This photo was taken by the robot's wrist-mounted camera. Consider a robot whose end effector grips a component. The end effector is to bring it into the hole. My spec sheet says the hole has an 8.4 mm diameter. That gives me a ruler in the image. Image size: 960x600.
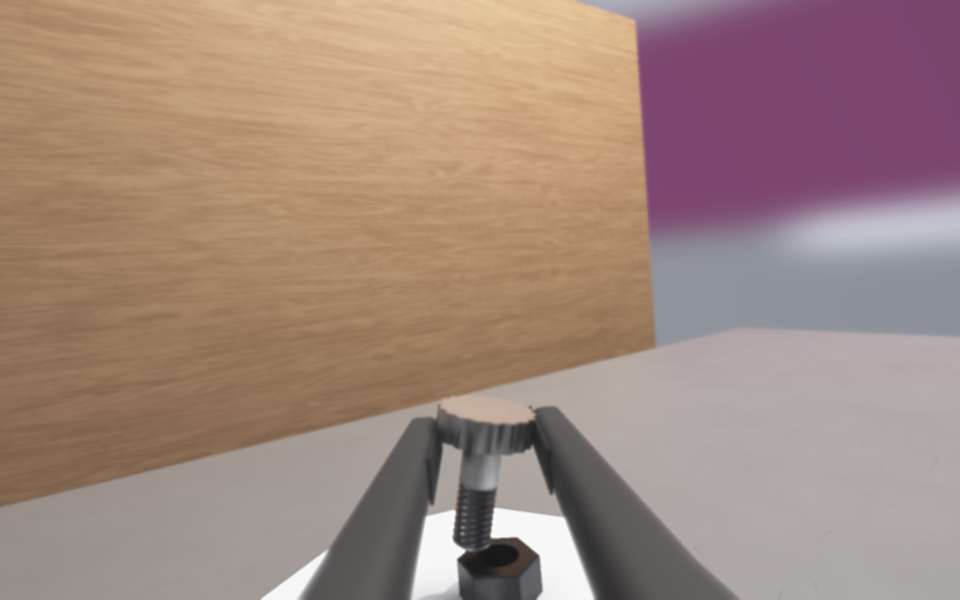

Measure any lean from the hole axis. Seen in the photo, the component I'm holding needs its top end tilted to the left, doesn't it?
Yes

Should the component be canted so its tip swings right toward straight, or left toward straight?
Right

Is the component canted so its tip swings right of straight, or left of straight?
Left

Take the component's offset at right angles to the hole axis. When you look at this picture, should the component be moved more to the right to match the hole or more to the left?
right

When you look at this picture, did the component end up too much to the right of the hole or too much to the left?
left

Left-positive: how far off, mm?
5.0 mm

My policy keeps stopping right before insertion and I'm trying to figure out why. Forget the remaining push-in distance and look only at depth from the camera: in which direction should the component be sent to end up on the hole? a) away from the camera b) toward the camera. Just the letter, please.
b
